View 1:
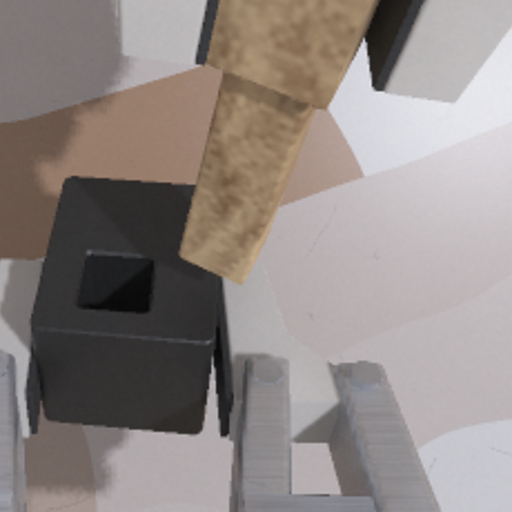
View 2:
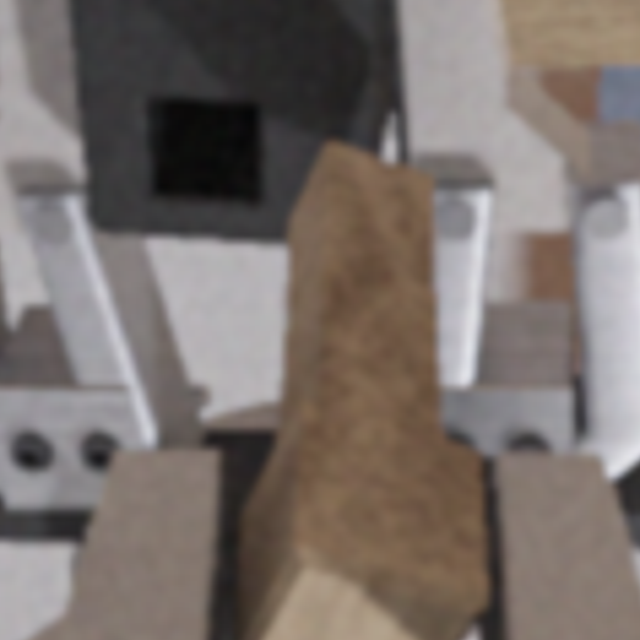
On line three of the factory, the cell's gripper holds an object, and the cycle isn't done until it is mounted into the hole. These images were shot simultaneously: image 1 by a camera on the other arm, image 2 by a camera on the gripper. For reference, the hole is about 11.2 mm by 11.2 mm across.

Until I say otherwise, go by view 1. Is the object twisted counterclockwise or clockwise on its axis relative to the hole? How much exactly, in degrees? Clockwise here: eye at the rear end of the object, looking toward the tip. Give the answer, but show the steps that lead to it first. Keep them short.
Across its tip, its midline runs from x=194, y=235 to x=251, y=261
Matched to the hole, that would run from x=191, y=243 to x=254, y=253
So it's rolled about 21° clockwise
Answer: 21° clockwise
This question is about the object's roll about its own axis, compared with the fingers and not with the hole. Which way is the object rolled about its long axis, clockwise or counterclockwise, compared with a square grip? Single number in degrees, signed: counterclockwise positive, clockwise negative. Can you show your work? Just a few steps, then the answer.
Across its tip, its midline runs from x=194, y=235 to x=251, y=261
Square in the fingers, that would run from x=191, y=243 to x=254, y=253
So it's rolled about 21° clockwise
Answer: -21
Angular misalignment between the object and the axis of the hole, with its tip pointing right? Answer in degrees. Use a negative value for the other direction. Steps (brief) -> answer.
Tip at x=222, y=248
30 mm back along its center line: x=270, y=97
If it were straight, that would be at x=244, y=83
The difference has a component of 25.2 px right
At about 8.33 px/mm, that's 25.2 / 8.33 = 3.0 mm
Its rear end leans asin(3.0 / 30) = 6° that way, so its tip points left
Answer: -6
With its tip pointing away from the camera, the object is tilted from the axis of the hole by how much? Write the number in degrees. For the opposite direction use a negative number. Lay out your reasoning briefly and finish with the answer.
Tip at x=222, y=248
30 mm back along its center line: x=270, y=97
If it were straight, that would be at x=244, y=83
The difference has a component of 11.3 px towards the camera
At about 4.93 px/mm, that's 11.3 / 4.93 = 2.3 mm
Its rear end leans asin(2.3 / 30) = 4° that way, so its tip points away from the camera
Answer: 4
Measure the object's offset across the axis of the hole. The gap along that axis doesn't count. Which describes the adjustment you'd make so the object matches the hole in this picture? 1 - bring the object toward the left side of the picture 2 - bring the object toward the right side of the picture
1
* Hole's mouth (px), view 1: x=116, y=280
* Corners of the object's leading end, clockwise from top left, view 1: x=206, y=214, x=263, y=240, x=240, y=284, x=181, y=257
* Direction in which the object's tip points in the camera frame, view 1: [-0.10, 0.64, 0.76]
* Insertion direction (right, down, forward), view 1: [0.00, 0.70, 0.71]
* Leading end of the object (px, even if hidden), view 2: x=360, y=198
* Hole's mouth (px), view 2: x=203, y=152
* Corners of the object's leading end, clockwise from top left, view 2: x=330, y=143, x=428, y=174, x=389, y=251, x=294, y=221
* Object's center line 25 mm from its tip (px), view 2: x=358, y=383
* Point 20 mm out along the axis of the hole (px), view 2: x=164, y=270
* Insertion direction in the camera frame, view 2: [0.12, -0.61, 0.79]
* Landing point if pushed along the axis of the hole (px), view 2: x=369, y=152
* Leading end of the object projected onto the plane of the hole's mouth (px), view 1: x=218, y=283
